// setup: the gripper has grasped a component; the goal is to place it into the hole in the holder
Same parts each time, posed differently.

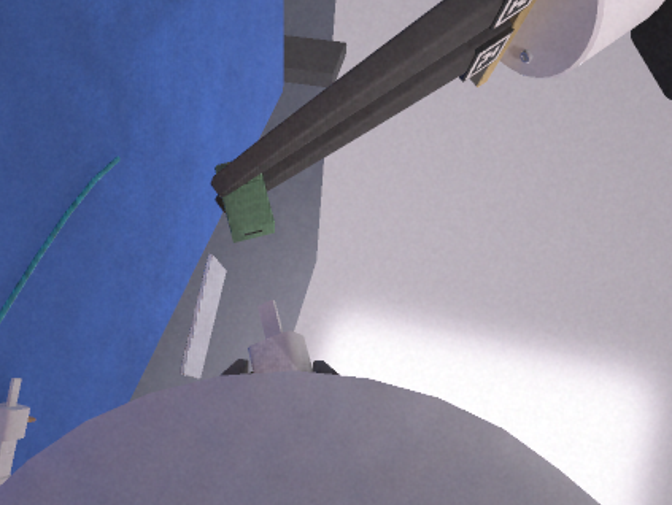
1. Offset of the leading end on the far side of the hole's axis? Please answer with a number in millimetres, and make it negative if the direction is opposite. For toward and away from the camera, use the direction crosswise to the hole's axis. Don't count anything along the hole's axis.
-2.4

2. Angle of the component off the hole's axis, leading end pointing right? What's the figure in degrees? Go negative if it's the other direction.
0

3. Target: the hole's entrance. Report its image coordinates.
(253, 232)

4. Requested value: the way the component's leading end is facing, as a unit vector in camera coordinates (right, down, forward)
[-0.23, -0.92, 0.31]

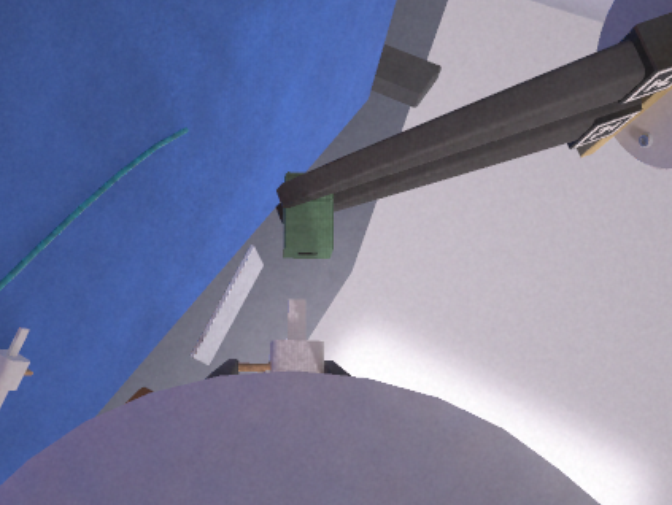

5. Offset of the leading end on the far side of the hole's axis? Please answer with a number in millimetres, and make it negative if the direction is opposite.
7.2

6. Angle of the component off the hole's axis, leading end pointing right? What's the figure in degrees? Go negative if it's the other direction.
0

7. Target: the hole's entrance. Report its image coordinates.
(307, 253)

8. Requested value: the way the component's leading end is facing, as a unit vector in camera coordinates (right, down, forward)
[0.02, -0.99, 0.13]

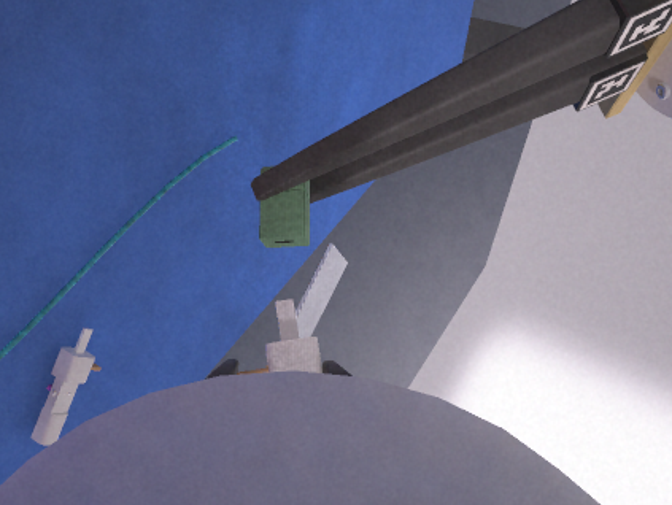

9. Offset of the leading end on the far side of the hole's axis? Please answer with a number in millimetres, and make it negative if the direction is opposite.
-1.1

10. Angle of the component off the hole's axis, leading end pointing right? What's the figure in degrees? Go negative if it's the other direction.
-10

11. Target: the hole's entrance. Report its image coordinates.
(284, 241)

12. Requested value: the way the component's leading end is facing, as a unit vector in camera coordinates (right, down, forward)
[-0.15, -0.98, 0.16]

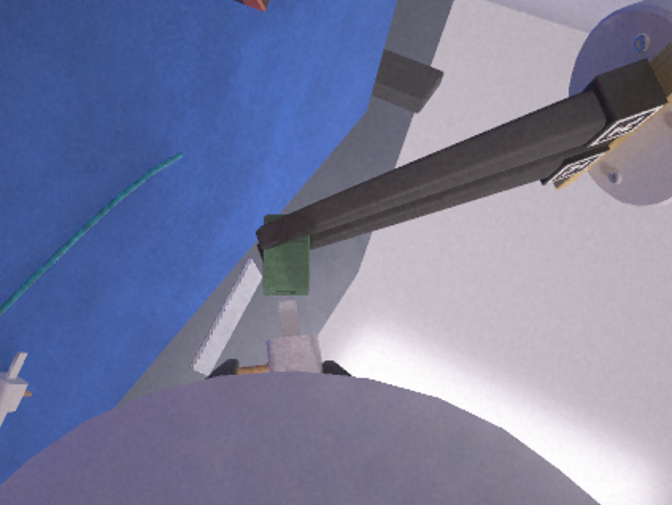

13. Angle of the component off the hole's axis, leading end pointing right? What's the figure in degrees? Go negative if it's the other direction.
-7

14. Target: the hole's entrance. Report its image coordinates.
(285, 291)

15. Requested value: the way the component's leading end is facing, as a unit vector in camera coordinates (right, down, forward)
[-0.11, -0.95, 0.28]

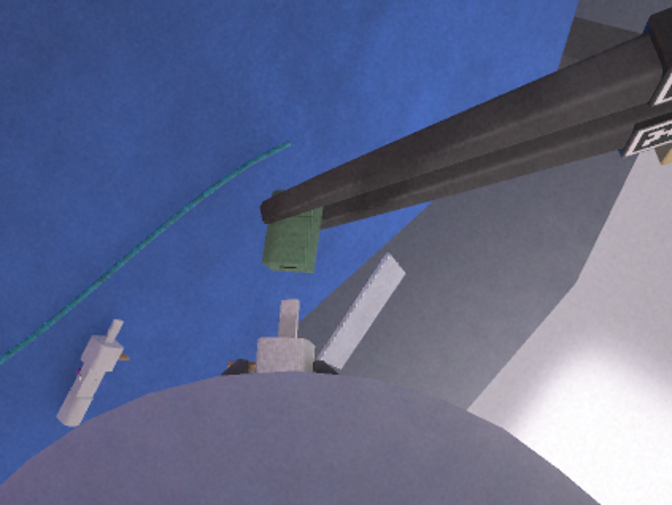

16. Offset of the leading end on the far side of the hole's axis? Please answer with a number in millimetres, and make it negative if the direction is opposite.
0.5

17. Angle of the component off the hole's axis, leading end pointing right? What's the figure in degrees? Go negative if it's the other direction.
-3

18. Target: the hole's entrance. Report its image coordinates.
(288, 267)

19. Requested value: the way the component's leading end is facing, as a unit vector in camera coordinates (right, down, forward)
[0.09, -0.98, 0.20]

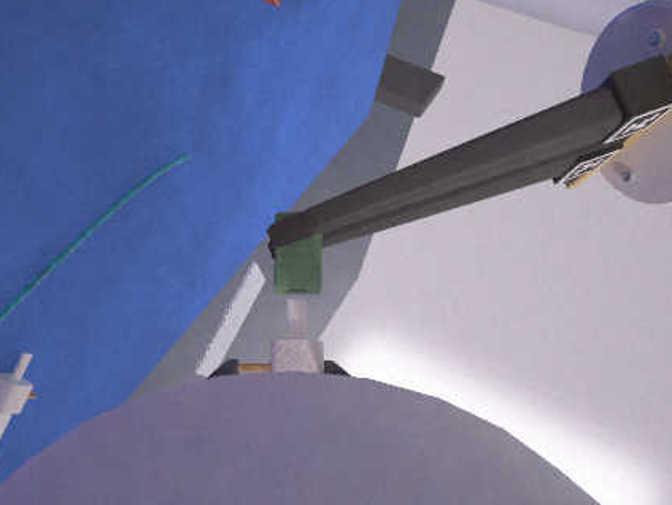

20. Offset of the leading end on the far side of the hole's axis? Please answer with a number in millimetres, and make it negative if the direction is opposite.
0.0

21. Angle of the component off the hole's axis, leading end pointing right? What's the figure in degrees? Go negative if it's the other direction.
0

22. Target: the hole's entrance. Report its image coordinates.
(297, 290)

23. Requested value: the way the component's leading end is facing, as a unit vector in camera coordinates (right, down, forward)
[0.02, -0.99, 0.14]

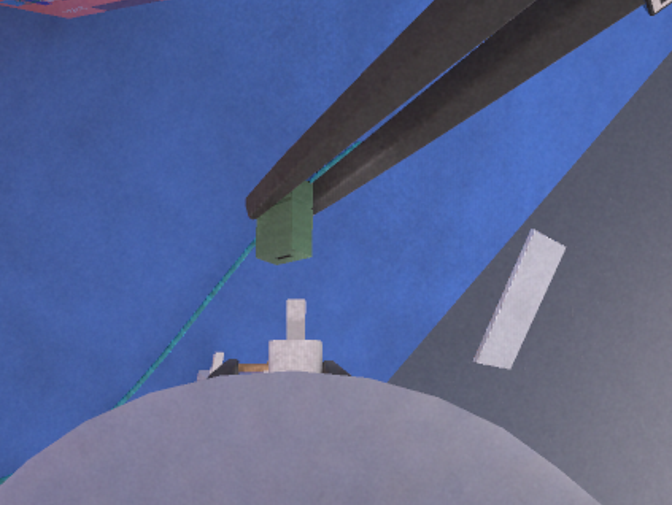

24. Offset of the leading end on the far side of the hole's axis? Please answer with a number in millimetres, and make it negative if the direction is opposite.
6.6

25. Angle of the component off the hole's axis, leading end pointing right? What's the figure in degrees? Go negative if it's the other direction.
0

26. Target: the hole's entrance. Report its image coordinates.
(283, 257)

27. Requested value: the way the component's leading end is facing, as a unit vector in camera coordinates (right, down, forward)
[0.02, -0.99, 0.14]

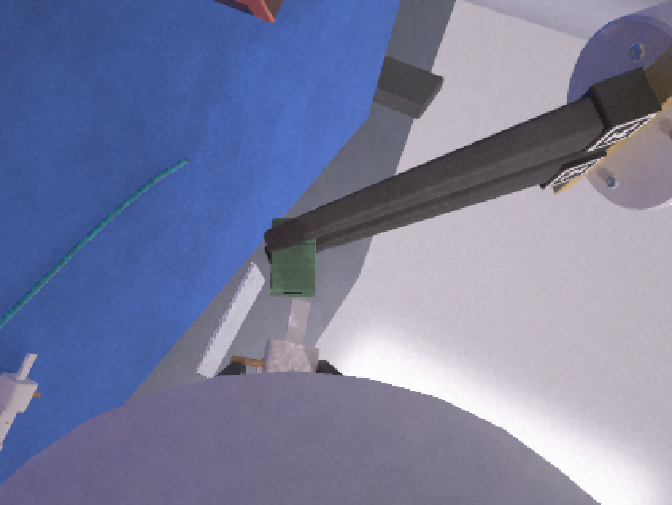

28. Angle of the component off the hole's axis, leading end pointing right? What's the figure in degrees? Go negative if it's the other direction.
10

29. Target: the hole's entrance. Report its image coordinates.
(292, 292)

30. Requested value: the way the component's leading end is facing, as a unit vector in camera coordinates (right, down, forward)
[0.19, -0.98, 0.04]
